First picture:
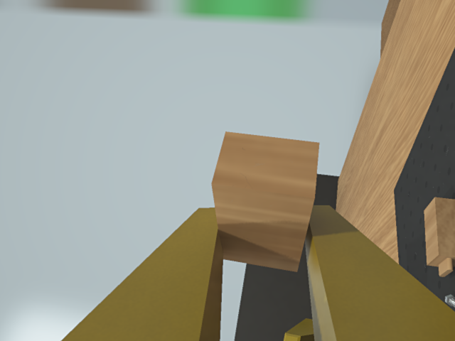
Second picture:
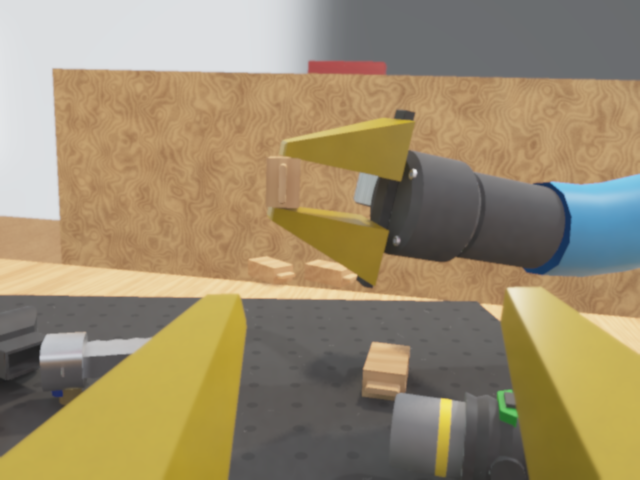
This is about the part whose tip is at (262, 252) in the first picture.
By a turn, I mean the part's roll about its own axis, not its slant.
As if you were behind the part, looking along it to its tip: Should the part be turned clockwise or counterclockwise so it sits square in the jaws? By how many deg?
10 deg counterclockwise
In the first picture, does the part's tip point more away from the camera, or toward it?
away
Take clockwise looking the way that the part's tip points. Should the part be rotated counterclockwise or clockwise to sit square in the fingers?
counterclockwise
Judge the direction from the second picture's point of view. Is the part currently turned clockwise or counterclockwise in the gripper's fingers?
counterclockwise
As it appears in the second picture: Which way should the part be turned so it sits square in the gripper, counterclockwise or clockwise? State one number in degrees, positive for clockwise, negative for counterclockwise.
10
